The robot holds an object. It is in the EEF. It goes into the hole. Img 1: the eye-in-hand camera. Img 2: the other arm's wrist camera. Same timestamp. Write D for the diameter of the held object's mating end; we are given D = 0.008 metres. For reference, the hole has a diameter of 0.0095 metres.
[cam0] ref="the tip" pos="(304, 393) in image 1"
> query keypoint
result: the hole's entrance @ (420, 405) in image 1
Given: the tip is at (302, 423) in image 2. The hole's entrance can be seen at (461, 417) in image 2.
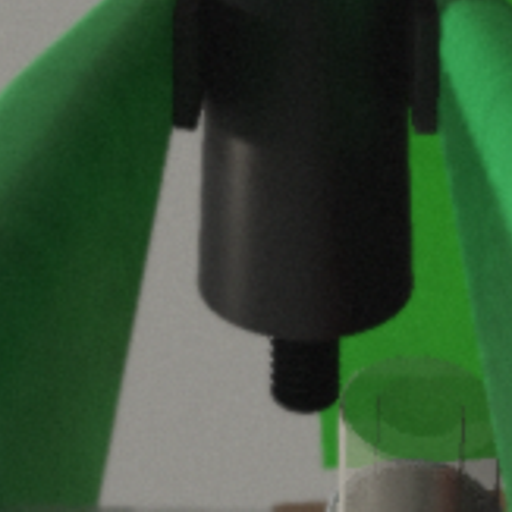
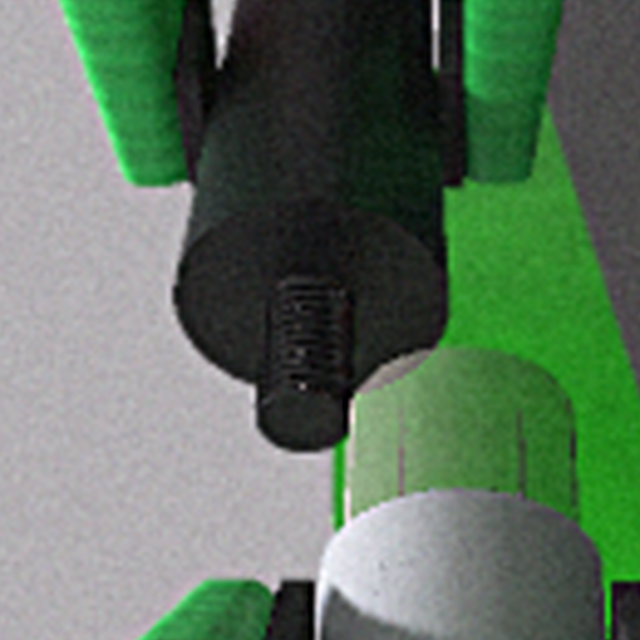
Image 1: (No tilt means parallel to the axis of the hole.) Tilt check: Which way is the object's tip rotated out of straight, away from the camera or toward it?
The tip is rotated 3° toward the camera.
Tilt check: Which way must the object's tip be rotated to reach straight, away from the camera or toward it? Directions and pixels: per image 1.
The tip must be rotated 3° away from the camera.
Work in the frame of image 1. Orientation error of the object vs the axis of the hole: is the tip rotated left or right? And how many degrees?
0°
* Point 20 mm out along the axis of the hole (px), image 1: (425, 236)
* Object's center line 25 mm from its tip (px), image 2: (318, 214)
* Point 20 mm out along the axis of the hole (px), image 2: (461, 237)
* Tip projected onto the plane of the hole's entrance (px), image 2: (302, 426)
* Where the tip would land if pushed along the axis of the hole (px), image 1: (304, 395)
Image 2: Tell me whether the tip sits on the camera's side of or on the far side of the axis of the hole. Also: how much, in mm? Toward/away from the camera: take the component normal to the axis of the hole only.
1.9 mm to the far side
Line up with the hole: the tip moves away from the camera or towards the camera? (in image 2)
Towards
